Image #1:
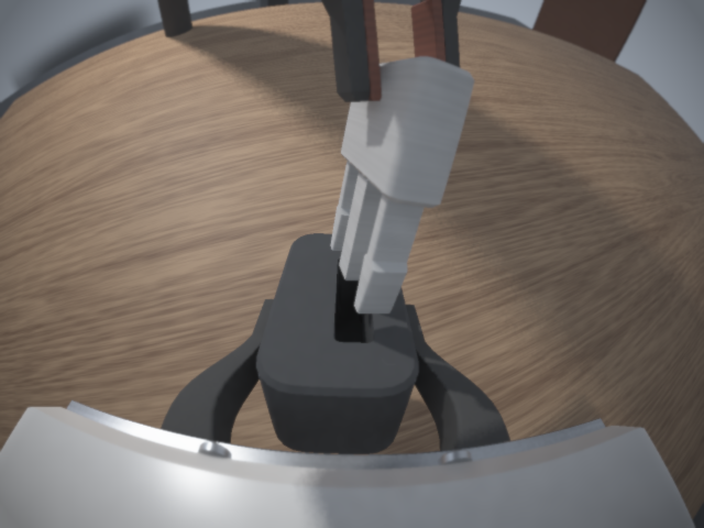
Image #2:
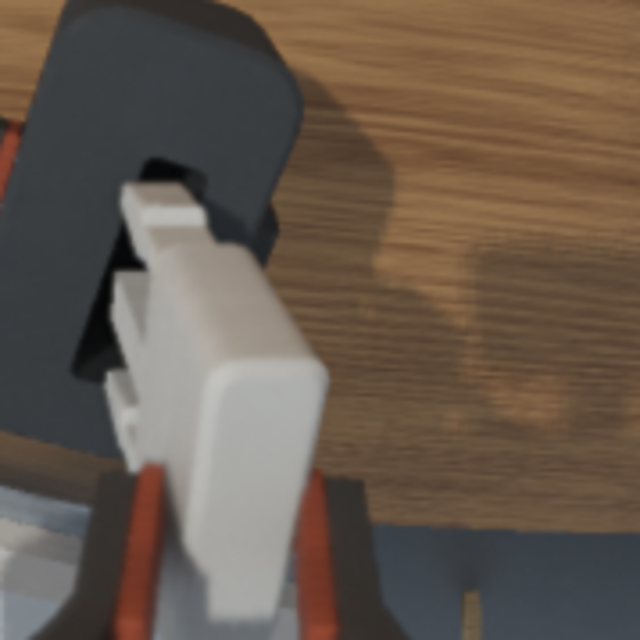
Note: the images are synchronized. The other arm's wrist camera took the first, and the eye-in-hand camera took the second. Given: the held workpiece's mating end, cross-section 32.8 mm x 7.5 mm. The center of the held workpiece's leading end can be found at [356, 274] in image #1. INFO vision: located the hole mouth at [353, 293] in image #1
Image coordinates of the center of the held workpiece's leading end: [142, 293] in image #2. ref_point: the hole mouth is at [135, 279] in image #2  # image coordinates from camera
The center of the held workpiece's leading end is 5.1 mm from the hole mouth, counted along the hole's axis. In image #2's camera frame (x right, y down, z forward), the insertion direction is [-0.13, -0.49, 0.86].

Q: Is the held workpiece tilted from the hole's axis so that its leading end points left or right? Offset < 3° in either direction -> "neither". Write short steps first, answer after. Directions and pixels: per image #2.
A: Leading end at [142, 293]
30 mm back along its center line: [197, 429]
If it were straight, that would be at [152, 430]
The difference has a component of 44.4 px right
At about 9.86 px/mm, that's 44.4 / 9.86 = 4.5 mm
Its tail end leans asin(4.5 / 30) = 9° that way, so its leading end points left
Answer: Left

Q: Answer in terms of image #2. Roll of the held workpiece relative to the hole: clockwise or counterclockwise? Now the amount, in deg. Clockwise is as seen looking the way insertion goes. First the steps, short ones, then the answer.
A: Across its leading end, its midline runs from [113, 293] to [171, 292]
Matched to the hole, that would run from [115, 287] to [169, 299]
So it's rolled about 14° counterclockwise
Answer: 14° counterclockwise

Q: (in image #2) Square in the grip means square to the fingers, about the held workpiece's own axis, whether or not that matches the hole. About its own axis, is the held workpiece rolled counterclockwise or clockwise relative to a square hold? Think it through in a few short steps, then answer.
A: Across its leading end, its midline runs from [113, 293] to [171, 292]
Square in the fingers, that would run from [113, 296] to [171, 290]
So it's rolled about 6° clockwise
Answer: Clockwise

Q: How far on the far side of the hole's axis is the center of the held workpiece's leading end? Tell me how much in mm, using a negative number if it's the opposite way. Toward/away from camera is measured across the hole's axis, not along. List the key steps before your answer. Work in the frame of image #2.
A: Image #2: leading end at [142, 293], hole at [135, 279]
Image #1: leading end at [356, 274], hole at [353, 293]
Let g be the gap along the axis, d the offset away from image #2's camera, and s the offset to the right in image #2
s ≈ 0.8 mm
In image #2 it looks 1.7 mm out along the axis: 0.45 g + 0.89 d - 0.01 s = 1.7
In image #1 it looks 4.6 mm out along the axis: 0.8 g - 0.55 d + 0.26 s = 4.6
Solving: g = 5.1 mm, d = -0.6 mm
Answer: -0.6
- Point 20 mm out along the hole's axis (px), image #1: [358, 218]
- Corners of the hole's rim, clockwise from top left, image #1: [337, 257], [367, 258], [375, 343], [333, 342]
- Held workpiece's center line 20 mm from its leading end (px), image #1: [375, 195]
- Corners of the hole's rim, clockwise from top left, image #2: [147, 153], [212, 174], [126, 391], [67, 376]
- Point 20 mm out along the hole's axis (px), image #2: [140, 358]
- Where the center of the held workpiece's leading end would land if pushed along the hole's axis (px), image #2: [141, 275]
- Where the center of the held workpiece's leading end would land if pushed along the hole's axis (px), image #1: [355, 291]
